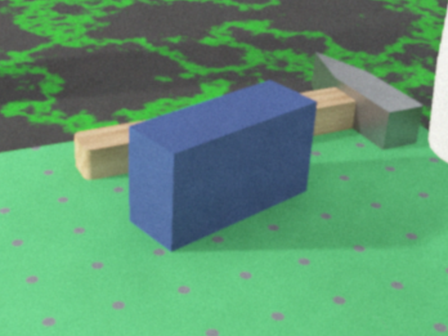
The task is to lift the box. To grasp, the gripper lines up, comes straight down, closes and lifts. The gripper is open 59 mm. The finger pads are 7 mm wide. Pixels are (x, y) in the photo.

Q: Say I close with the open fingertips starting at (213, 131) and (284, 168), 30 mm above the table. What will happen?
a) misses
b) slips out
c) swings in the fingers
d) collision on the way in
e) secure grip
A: e
